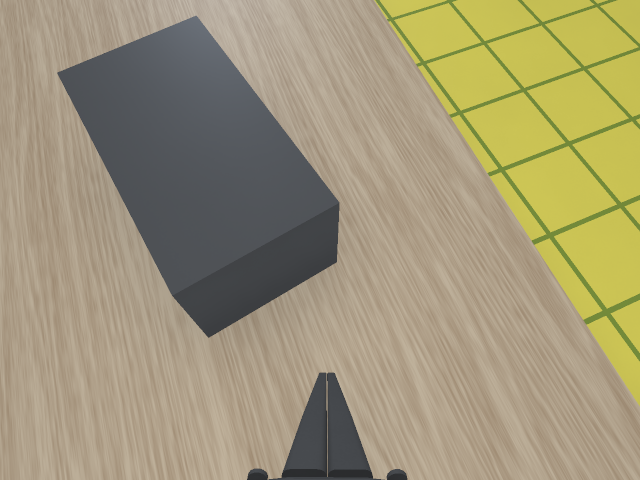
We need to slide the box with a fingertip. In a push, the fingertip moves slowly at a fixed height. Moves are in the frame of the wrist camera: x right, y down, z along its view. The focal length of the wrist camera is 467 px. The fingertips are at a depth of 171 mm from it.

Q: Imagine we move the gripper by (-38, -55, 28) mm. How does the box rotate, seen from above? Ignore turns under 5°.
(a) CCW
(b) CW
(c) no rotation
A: c

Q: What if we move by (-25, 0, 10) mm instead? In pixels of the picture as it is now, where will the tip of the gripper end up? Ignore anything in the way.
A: (262, 370)

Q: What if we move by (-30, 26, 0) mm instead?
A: (245, 449)
